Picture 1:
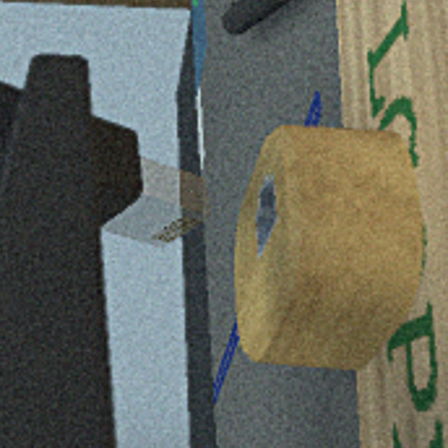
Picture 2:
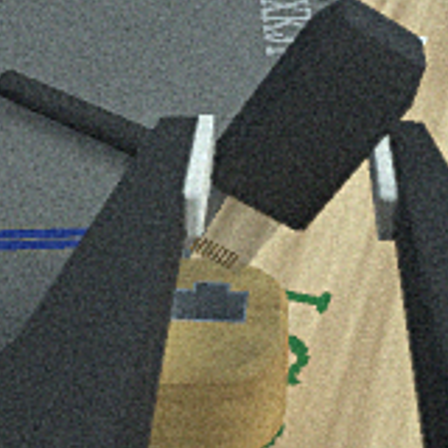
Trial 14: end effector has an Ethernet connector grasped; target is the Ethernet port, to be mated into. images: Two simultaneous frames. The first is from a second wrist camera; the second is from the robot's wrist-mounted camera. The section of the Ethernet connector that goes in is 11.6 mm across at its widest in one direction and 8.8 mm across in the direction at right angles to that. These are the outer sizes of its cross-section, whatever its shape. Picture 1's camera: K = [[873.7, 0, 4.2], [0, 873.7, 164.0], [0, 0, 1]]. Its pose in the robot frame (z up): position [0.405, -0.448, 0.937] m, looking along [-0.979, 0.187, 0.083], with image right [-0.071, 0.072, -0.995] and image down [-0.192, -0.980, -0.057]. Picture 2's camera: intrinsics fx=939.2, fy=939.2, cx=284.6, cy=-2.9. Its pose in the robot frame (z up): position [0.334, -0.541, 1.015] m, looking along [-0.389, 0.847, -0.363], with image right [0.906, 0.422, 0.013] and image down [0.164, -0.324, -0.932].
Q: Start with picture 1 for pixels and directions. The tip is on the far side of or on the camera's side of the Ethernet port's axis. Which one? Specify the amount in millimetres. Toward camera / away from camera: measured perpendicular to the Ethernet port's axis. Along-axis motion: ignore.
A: camera's side, 0.7 mm
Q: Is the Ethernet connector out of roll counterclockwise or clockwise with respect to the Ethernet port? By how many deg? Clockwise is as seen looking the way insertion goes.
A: counterclockwise, 1 degree
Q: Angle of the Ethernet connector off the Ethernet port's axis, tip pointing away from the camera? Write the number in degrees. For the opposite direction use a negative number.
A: 31
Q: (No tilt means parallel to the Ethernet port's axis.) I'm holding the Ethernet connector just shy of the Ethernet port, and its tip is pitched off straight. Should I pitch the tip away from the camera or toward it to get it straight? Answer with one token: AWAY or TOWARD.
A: TOWARD
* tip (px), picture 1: [185, 214]
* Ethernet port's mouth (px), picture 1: [266, 217]
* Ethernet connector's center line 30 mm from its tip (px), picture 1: [19, 160]
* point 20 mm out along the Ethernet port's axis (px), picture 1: [136, 209]
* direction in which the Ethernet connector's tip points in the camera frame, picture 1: [0.86, 0.28, 0.42]
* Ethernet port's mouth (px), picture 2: [208, 305]
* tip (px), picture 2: [209, 246]
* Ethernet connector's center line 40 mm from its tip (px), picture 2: [347, 76]
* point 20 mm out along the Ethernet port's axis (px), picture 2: [206, 206]
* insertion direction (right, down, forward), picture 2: [-0.01, 0.93, 0.36]
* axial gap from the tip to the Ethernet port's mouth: 12.5 mm
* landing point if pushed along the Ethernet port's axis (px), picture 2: [211, 308]
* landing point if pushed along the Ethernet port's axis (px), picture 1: [267, 219]
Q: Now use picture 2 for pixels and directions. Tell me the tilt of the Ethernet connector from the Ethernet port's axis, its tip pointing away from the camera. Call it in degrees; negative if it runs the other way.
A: 10
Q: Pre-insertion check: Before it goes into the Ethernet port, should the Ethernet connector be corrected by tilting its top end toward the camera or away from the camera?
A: Its top end should be tilted 10° away from the camera.
